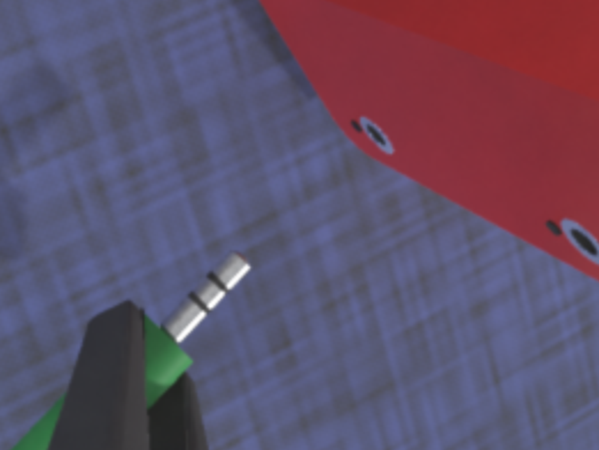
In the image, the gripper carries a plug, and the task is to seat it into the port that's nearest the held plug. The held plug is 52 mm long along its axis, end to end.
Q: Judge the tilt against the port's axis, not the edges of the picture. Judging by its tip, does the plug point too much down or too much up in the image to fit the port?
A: up
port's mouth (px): [376, 135]
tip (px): [243, 256]
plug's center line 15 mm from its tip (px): [162, 341]
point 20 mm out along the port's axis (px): [264, 231]
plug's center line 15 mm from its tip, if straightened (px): [154, 332]
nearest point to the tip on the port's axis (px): [239, 253]
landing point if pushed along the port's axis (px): [380, 137]
